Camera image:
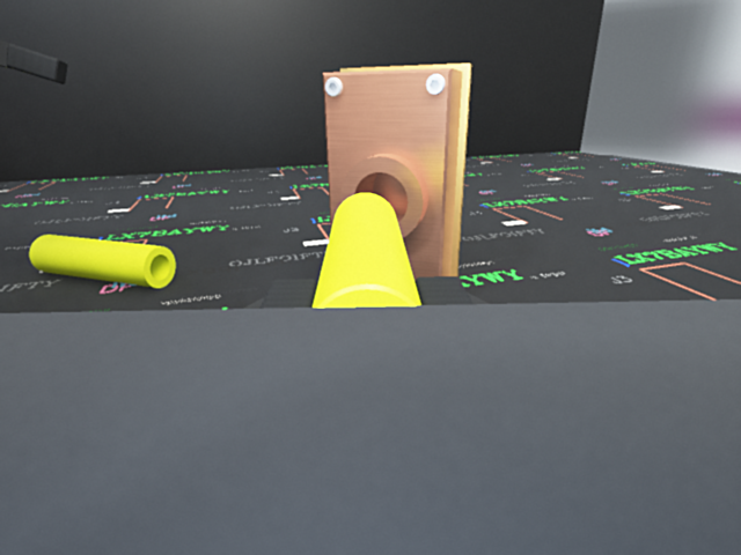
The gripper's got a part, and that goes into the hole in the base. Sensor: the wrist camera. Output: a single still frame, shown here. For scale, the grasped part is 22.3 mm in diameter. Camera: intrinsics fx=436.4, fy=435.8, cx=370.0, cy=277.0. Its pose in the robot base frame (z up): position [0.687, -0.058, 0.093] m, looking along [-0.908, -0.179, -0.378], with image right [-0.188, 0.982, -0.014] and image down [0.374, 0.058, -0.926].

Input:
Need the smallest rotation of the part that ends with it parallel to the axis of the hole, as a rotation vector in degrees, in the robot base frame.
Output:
[0, 0, -21]

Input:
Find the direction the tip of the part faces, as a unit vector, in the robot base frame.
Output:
[-0.98, -0.20, -0.01]

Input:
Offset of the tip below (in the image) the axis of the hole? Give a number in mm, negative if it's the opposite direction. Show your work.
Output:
Tip at [365, 224], hole at [380, 200]
Gap along the axis ≈ 24.5 mm
Pushed straight in, it lands at [386, 209]
Its miss has a component of 7.8 px down in the image
Scale that way ≈ 2.44 px/mm
Offset = 7.8 / 2.44 = 3.2 mm
So: +3.2

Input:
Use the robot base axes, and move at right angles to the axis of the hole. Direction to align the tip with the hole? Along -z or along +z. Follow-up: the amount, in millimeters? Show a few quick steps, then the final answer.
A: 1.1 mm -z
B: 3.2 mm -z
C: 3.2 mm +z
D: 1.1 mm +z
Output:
Move right ≈ -2.5 mm, along [0.16, 0.99, -0.02]
Move down in the image ≈ -3.2 mm, along [0.00, -0.02, -1.00]
z: -2.5 × -0.02 + -3.2 × -1.0 = 3.2 mm
So: C

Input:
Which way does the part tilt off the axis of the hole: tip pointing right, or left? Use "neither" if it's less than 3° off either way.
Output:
left

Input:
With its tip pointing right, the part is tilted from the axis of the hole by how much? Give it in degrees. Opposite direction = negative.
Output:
-21
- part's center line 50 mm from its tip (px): [366, 276]
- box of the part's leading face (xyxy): [334, 193, 396, 254]
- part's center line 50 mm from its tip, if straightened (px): [297, 274]
